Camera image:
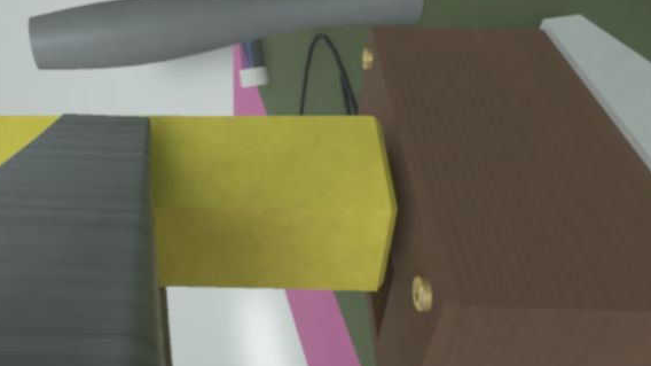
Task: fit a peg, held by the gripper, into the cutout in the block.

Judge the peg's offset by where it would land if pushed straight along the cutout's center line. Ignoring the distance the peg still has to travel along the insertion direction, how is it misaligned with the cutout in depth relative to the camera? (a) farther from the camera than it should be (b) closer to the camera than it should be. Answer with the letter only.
b
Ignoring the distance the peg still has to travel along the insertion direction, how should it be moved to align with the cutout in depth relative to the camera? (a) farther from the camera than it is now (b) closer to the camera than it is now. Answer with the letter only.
a
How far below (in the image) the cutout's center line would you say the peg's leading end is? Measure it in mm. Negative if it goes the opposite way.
-11.0
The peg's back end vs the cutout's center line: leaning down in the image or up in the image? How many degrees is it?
down, 0.6 deg
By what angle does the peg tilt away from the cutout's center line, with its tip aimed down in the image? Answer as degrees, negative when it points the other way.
-0.6
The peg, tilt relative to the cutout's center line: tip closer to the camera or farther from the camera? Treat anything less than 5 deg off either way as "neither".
neither
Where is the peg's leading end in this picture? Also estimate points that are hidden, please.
[382, 202]
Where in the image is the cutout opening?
[377, 259]
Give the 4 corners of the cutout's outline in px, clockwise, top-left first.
[376, 180], [394, 272], [377, 341], [363, 249]
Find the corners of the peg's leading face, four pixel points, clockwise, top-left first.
[380, 125], [397, 208], [383, 281], [370, 197]
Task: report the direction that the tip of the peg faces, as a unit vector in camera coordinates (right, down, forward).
[1.00, 0.00, -0.05]
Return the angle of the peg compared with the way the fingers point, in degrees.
91.3 deg
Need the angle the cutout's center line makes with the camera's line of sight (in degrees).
79.2 deg
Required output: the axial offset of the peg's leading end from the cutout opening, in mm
2.0 mm
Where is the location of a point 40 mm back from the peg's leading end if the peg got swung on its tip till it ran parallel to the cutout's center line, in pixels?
[167, 196]
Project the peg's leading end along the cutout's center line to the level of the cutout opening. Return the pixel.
[392, 202]
